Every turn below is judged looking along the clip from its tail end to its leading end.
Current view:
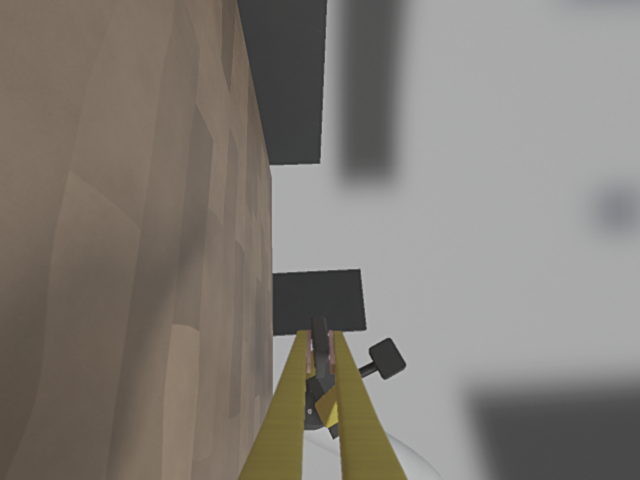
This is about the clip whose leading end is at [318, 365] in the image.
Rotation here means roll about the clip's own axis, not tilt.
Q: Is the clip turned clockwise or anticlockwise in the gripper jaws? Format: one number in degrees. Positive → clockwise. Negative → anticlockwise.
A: -7

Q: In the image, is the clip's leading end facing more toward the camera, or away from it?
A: Away

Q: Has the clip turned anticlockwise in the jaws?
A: Yes
